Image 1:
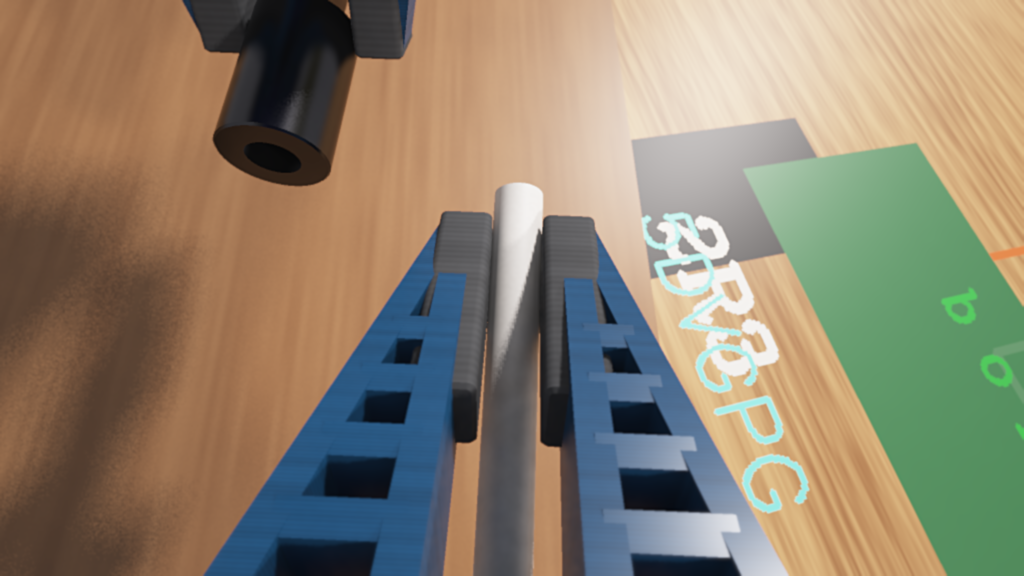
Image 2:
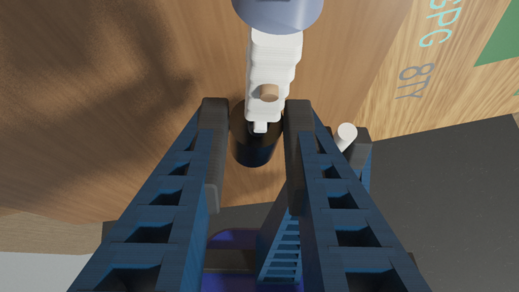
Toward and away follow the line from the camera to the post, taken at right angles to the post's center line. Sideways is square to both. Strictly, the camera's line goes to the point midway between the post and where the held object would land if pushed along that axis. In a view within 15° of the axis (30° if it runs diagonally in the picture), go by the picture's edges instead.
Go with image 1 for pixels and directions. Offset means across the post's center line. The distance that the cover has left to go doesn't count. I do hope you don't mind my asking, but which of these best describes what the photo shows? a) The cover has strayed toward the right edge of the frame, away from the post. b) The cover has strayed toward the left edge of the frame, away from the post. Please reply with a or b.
b
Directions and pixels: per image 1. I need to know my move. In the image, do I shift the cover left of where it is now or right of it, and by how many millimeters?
Right of it, 34.4 mm
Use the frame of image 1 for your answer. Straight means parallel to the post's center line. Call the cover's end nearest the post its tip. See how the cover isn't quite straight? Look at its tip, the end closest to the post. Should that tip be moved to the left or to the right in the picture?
Right
